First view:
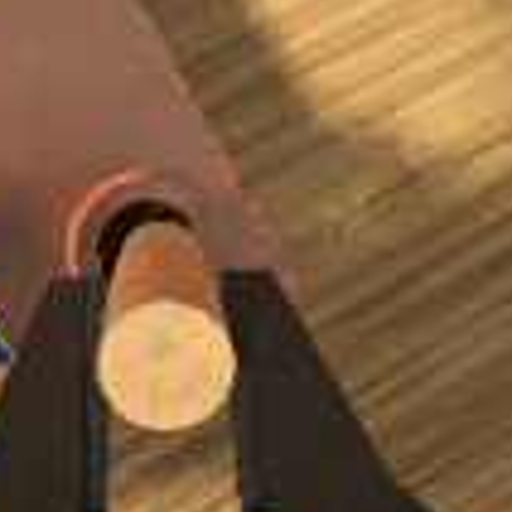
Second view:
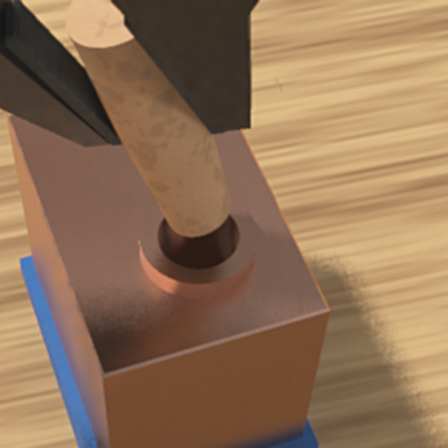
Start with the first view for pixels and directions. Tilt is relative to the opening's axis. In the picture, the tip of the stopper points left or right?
right
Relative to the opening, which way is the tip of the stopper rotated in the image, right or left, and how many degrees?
Right, 17 degrees
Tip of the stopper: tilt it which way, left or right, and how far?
17° to the left
